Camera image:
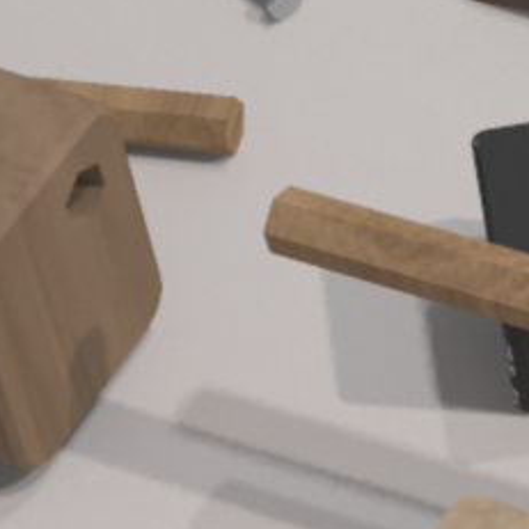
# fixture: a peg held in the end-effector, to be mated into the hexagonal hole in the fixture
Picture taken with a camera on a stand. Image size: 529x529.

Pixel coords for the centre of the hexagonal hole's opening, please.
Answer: (85, 195)
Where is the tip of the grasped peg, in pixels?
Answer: (279, 219)
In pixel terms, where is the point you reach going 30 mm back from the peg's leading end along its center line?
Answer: (498, 283)
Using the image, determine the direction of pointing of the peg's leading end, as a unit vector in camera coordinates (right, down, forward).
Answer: [-0.91, -0.26, 0.31]
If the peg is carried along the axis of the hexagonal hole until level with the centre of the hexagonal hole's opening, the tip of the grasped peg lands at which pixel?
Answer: (82, 149)
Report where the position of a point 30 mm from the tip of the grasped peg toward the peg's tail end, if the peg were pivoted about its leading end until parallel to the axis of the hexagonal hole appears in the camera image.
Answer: (491, 293)
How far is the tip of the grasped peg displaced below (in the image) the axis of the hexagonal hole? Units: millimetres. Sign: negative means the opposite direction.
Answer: -5.4
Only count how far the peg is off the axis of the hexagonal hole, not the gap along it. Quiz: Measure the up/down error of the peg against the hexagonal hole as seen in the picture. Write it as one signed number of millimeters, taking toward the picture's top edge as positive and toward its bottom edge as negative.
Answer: +5.4 mm
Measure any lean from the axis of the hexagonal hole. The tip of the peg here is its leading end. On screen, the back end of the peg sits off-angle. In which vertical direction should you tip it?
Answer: Down
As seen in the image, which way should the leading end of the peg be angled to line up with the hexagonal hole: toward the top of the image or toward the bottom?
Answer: top
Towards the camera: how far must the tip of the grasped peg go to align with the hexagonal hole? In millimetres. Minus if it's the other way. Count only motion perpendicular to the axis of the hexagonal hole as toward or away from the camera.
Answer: -4.9
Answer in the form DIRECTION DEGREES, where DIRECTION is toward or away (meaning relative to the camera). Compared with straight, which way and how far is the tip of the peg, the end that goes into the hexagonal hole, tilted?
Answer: toward 1.7
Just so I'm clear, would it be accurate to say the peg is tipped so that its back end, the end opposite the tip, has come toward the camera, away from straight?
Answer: No
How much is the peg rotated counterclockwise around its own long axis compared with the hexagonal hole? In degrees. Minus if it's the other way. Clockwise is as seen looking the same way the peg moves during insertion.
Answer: 5.5
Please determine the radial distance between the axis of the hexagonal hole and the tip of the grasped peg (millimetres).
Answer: 7.3 mm
